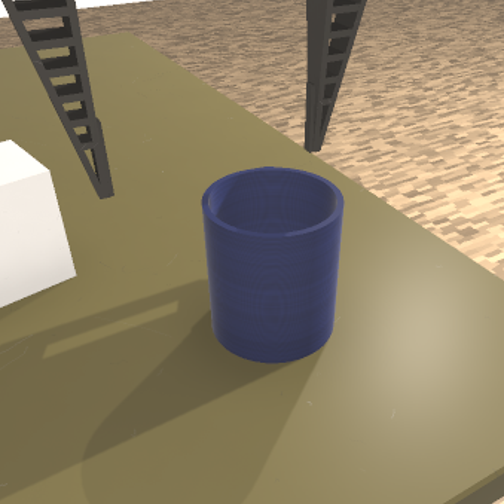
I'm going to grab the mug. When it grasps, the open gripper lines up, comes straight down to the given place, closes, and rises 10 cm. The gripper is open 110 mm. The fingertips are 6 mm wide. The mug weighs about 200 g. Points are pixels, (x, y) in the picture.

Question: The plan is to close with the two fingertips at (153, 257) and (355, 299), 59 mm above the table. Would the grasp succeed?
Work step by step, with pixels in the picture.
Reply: Way in: clear.
The fingers overlap it by 26 mm from their tips.
They meet a corner or a slope.
That's too steep for friction to hold.
Answer: No.
